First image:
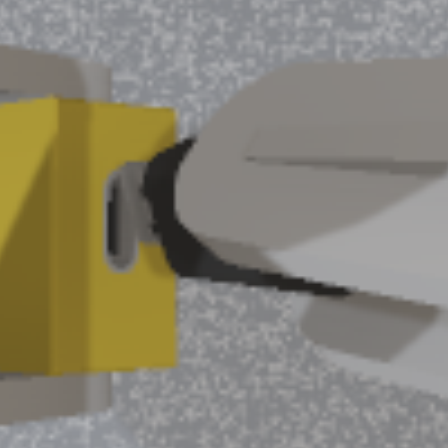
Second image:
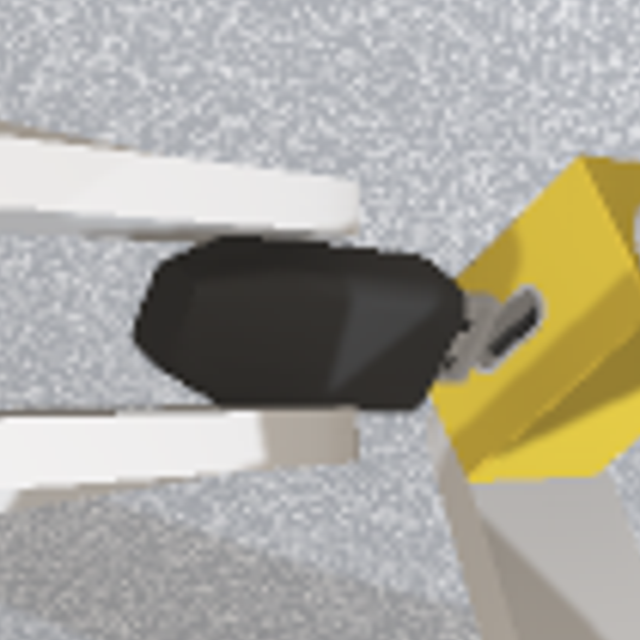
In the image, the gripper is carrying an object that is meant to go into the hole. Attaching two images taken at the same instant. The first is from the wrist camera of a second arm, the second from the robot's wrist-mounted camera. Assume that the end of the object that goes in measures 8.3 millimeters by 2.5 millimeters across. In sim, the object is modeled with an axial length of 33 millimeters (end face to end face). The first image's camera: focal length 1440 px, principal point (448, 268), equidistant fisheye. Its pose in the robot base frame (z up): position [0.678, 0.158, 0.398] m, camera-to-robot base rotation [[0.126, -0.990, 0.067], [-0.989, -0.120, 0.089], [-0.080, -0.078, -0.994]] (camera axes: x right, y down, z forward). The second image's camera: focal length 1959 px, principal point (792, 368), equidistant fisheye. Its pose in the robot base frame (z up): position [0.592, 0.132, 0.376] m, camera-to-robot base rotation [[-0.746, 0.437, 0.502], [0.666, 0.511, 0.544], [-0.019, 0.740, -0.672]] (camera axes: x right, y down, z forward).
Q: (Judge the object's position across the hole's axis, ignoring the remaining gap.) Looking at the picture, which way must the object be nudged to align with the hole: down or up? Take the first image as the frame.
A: Down
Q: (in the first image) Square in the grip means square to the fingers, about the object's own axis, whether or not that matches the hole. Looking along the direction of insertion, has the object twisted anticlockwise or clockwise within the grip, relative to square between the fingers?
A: clockwise
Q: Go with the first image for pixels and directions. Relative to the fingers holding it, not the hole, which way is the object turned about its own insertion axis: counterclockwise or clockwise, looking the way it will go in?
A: Clockwise
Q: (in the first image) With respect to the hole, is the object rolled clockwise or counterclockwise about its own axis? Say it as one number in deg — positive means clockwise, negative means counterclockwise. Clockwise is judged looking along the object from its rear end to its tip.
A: -25.7
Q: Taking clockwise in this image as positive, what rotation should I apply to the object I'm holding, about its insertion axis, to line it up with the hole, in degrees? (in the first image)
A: +25.7°
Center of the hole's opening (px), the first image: (120, 221)
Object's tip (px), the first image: (136, 202)
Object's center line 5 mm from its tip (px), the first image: (170, 205)
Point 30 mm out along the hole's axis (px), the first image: (355, 212)
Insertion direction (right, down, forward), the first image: [-0.79, 0.00, 0.61]
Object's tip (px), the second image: (475, 339)
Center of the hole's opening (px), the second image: (506, 329)
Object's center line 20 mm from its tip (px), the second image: (295, 324)
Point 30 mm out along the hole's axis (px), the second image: (209, 324)
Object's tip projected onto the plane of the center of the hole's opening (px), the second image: (493, 339)
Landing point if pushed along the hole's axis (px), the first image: (122, 203)
